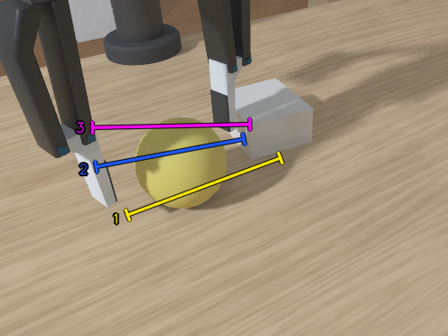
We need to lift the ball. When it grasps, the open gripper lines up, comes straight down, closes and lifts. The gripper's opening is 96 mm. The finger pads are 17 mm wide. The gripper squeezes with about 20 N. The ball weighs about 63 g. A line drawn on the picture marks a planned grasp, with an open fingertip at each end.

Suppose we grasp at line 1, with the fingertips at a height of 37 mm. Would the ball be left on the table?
Yes.
